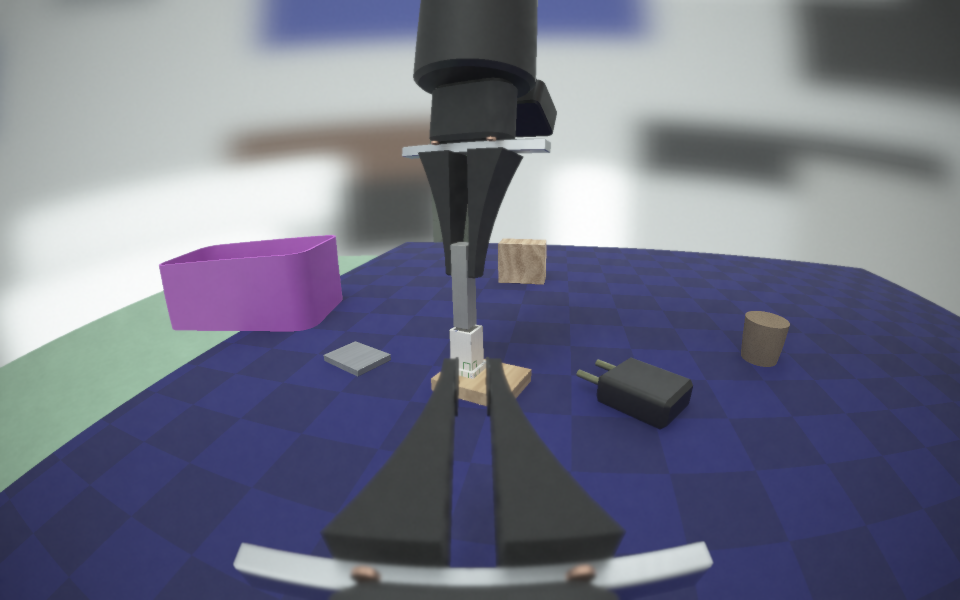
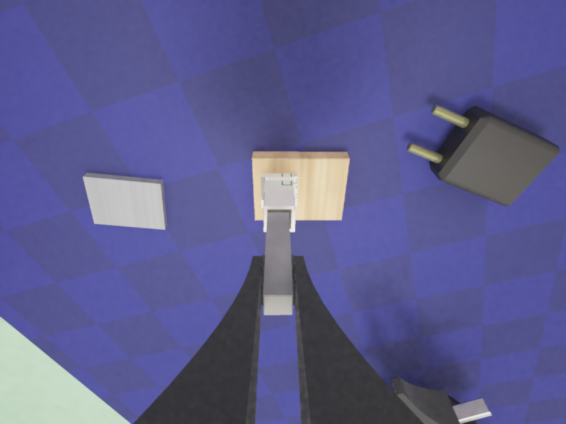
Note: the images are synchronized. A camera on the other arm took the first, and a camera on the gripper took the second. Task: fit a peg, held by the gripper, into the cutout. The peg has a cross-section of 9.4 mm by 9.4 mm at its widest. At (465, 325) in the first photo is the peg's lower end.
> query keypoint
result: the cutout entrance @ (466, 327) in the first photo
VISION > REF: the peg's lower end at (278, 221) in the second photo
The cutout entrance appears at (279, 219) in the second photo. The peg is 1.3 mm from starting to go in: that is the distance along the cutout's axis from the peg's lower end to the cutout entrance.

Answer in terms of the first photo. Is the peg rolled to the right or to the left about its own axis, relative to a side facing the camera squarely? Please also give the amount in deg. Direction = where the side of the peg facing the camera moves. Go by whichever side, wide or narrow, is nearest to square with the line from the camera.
Hard to tell from this view: probably between 42.0 degrees left and 13.0 degrees left. A closer look or another angle would help.

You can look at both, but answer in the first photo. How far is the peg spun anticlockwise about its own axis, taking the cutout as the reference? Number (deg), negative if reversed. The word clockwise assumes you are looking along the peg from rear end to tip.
0.0
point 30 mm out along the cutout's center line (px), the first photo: (464, 276)
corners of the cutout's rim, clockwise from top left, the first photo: (453, 329), (463, 323), (479, 326), (469, 332)
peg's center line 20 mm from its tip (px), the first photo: (464, 292)
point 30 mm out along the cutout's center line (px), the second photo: (279, 266)
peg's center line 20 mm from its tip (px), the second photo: (278, 250)
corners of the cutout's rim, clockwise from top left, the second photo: (266, 209), (291, 209), (291, 229), (267, 229)
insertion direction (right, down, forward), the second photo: [-0.01, -0.56, 0.83]
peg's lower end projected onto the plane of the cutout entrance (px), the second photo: (278, 219)
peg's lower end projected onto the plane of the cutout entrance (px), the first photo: (465, 327)

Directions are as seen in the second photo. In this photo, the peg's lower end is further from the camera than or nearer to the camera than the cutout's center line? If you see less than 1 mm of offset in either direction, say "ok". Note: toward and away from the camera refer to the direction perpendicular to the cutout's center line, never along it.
ok
